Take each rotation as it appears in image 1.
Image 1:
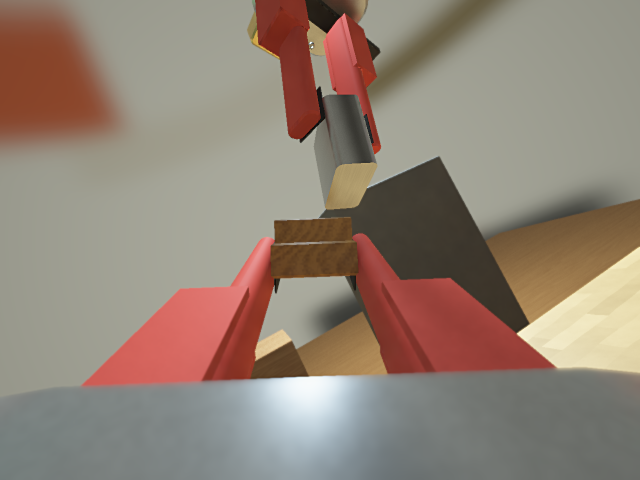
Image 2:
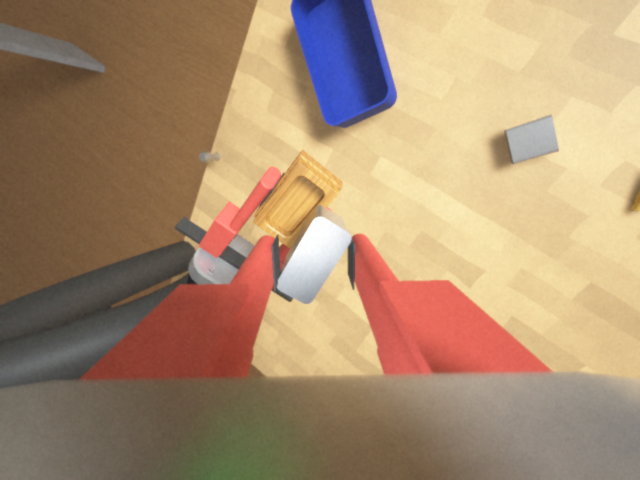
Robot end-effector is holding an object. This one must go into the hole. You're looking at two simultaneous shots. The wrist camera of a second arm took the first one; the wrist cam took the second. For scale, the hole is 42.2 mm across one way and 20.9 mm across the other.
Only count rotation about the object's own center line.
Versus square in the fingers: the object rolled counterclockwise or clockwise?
counterclockwise

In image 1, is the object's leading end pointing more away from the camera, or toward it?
toward
